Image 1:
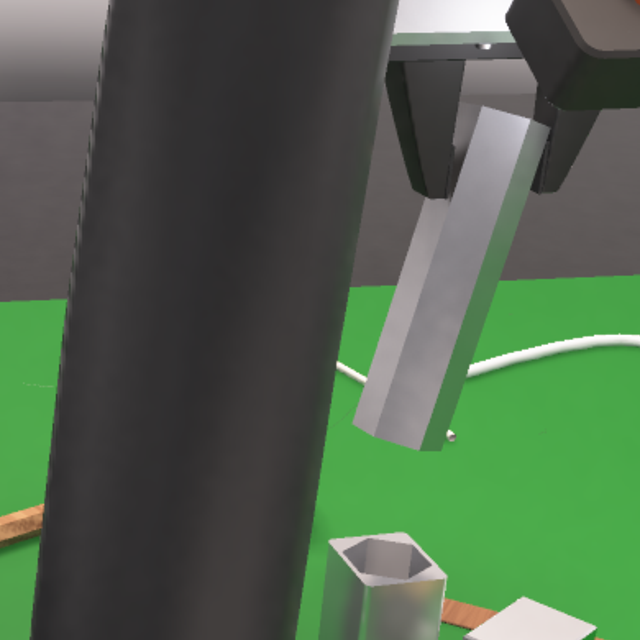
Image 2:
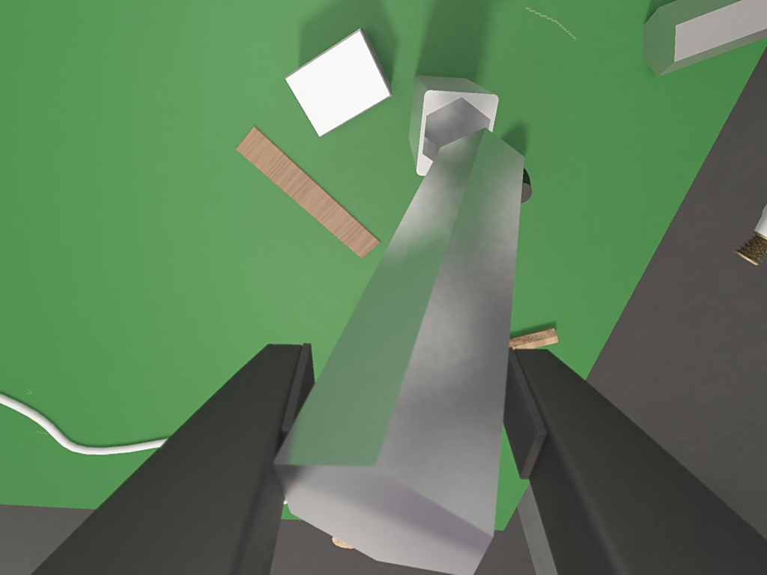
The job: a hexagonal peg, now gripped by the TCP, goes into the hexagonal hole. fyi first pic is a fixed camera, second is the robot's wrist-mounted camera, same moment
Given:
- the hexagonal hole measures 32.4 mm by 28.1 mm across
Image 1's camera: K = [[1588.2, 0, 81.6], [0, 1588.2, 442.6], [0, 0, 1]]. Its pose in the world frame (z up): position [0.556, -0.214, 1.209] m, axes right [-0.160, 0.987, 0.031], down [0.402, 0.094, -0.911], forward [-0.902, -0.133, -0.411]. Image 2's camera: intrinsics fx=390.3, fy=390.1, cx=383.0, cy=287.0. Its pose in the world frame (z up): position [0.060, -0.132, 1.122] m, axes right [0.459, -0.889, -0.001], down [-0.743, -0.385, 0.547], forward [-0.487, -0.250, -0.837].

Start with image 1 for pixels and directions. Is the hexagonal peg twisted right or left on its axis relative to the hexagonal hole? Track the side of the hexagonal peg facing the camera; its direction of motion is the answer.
right

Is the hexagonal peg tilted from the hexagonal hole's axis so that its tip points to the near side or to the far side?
near side

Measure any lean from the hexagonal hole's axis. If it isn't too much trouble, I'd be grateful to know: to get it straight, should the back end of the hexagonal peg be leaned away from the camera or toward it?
Toward

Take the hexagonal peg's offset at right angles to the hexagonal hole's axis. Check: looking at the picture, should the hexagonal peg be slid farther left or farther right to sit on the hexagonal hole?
Farther right

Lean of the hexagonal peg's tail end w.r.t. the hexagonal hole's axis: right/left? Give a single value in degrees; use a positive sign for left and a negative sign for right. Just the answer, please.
-11

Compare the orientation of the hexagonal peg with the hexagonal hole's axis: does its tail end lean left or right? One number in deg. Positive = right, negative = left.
11

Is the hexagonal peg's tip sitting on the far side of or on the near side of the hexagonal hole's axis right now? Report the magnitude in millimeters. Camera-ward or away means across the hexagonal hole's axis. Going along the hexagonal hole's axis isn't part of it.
far side, 1.7 mm

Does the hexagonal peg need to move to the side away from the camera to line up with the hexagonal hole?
No
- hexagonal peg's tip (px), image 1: (396,437)
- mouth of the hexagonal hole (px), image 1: (386,558)
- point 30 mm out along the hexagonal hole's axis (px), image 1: (396,483)
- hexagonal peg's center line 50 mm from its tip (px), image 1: (441,300)
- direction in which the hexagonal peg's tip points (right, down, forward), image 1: [-0.27, 0.94, 0.20]
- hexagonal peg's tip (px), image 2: (477,174)
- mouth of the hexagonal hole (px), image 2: (455,137)
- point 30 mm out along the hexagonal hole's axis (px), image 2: (467,154)
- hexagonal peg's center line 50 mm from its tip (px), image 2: (454,254)
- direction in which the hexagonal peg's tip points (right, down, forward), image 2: [0.29, -0.62, 0.73]
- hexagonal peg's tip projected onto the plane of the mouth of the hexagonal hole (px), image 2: (456,142)
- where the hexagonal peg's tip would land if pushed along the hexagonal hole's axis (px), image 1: (381,555)
